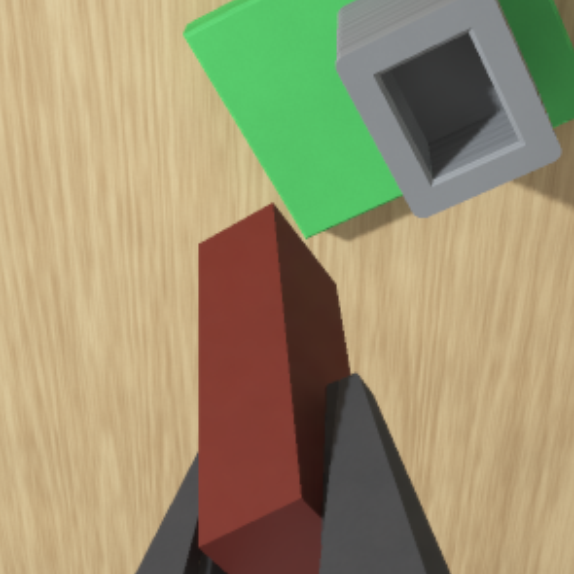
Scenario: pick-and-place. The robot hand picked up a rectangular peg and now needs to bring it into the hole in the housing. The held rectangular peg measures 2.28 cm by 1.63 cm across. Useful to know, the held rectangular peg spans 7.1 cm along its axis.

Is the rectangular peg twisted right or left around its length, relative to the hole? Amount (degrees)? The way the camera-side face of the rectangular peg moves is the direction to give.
Left, 4°
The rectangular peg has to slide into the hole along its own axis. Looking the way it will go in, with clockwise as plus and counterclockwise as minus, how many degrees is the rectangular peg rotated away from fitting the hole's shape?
-4°
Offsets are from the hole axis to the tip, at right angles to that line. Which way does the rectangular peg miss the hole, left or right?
left
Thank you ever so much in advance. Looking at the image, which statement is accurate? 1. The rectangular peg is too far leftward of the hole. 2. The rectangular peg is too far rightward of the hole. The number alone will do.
1
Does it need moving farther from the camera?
No.
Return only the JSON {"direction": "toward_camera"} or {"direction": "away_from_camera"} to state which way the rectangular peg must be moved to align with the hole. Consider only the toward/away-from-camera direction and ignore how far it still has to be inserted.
{"direction": "toward_camera"}
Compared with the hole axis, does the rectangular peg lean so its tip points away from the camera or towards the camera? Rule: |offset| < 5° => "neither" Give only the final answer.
Towards
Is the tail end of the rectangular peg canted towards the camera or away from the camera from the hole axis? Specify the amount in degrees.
Away, 6°
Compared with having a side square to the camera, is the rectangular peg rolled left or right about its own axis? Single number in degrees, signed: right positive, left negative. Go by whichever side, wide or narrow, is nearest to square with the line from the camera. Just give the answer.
-29
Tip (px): (269, 264)
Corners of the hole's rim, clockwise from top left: (379, 76), (469, 33), (519, 143), (433, 181)
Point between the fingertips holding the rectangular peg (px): (285, 415)
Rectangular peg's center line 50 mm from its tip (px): (285, 457)
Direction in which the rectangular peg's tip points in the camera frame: [-0.10, -0.60, 0.79]
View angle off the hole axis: 23°
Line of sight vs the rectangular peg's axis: 36°
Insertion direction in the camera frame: [0.01, -0.52, 0.86]
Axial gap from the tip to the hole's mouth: 29 mm
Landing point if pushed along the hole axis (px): (277, 194)
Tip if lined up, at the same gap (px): (463, 173)
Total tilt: 9°
